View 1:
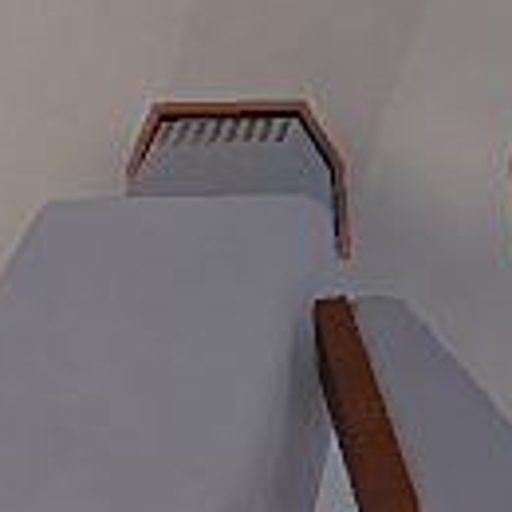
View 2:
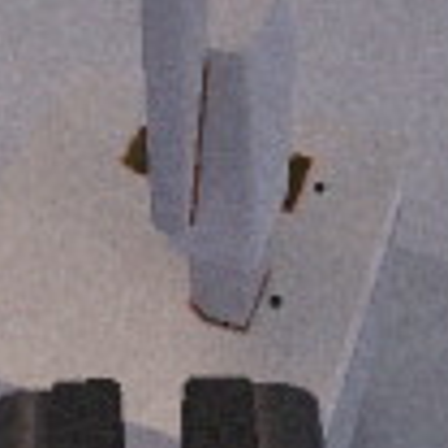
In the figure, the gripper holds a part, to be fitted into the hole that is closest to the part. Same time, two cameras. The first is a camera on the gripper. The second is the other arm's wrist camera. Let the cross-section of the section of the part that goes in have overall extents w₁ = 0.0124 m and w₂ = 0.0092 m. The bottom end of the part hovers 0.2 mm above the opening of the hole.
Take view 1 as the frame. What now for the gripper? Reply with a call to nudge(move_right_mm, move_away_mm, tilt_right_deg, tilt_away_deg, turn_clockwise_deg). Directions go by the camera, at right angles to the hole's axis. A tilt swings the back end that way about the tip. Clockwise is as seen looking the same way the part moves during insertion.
nudge(-0.1, -0.2, 0, 0, 0)
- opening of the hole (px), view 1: (235, 181)
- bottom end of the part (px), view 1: (236, 185)
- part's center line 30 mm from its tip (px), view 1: (143, 418)
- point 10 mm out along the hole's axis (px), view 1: (209, 247)
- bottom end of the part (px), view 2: (228, 289)
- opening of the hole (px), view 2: (227, 289)
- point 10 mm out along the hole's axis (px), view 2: (226, 247)
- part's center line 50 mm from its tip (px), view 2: (225, 20)
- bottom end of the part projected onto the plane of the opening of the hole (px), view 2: (228, 289)
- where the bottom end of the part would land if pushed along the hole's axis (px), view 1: (236, 184)
